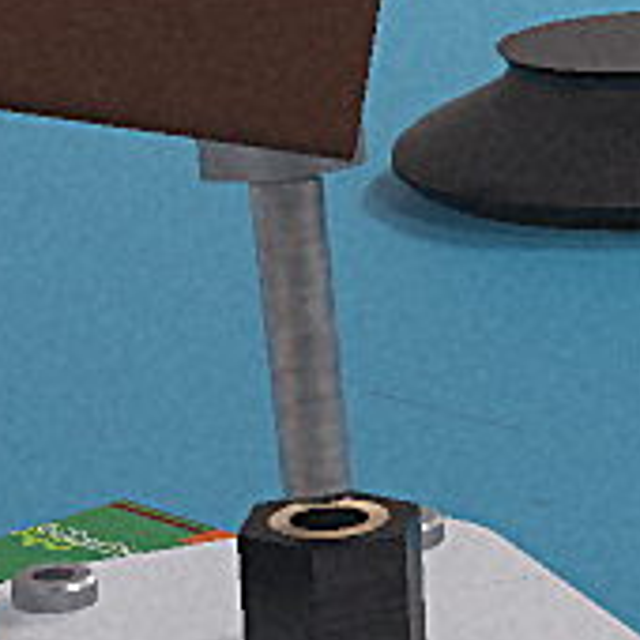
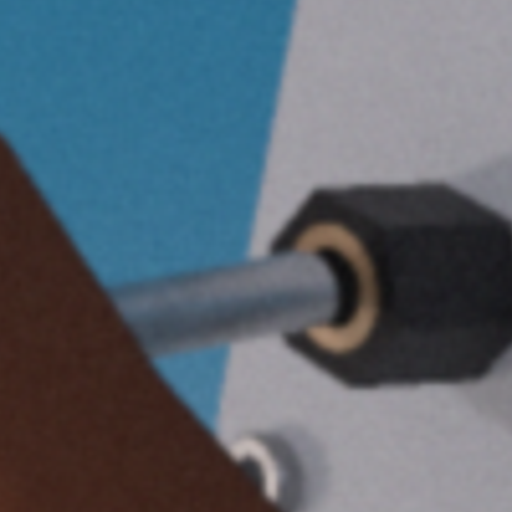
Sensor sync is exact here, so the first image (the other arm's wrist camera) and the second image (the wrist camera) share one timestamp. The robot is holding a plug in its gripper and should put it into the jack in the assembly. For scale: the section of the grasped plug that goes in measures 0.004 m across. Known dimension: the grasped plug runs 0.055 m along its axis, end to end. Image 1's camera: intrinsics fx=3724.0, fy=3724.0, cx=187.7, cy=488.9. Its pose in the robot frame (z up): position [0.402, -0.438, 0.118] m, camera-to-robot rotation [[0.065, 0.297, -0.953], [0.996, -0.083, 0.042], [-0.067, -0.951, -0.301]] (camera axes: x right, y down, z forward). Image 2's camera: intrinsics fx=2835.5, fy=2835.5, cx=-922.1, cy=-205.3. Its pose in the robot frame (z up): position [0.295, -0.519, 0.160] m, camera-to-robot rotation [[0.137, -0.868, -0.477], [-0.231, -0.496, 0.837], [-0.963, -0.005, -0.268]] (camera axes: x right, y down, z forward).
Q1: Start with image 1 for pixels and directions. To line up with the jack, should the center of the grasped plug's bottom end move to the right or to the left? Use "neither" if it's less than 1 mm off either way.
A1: neither
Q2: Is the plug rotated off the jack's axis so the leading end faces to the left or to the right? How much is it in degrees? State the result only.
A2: 2.9° right
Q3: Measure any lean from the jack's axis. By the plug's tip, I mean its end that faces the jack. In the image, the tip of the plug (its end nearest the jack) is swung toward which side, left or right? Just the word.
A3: right
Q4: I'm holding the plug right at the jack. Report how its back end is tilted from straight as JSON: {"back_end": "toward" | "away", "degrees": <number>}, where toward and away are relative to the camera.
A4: {"back_end": "away", "degrees": 6.5}
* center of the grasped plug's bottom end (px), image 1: (320, 500)
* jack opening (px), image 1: (328, 518)
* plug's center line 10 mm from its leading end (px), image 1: (300, 317)
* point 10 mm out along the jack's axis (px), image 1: (318, 341)
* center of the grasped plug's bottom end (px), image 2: (320, 286)
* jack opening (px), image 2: (332, 287)
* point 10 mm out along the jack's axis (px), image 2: (169, 295)
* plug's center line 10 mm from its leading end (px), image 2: (154, 317)
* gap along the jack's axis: 1.3 mm
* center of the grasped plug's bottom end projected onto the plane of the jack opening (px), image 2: (340, 285)
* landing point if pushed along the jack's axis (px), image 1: (321, 522)
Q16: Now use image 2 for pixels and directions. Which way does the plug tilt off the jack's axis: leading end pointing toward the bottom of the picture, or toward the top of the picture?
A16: up
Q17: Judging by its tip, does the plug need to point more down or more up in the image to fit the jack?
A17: down
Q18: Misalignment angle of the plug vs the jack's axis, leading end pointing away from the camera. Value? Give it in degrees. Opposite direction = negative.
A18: -2.6
